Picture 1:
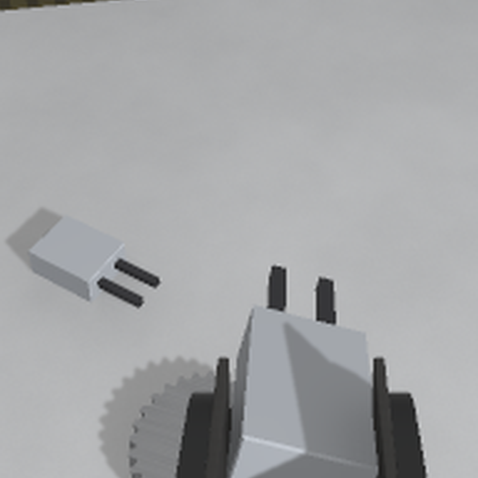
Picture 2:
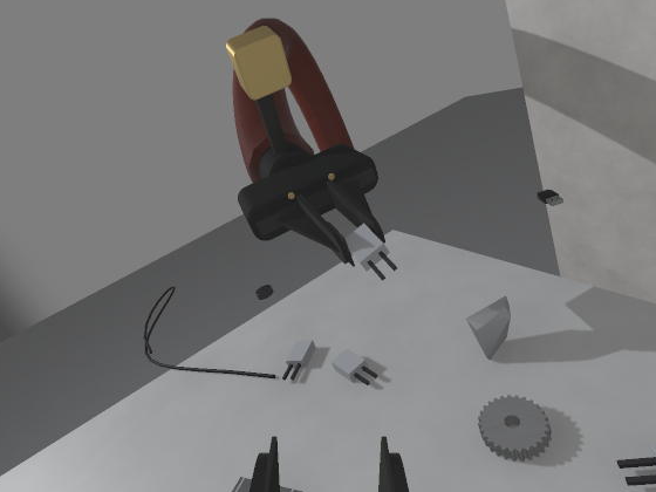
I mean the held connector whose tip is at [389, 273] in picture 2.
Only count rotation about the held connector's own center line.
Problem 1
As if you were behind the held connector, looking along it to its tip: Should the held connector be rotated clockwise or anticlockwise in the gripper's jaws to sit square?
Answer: anticlockwise
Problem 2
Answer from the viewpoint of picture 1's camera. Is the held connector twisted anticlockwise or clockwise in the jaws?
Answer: clockwise
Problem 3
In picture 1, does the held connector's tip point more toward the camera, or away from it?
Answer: away
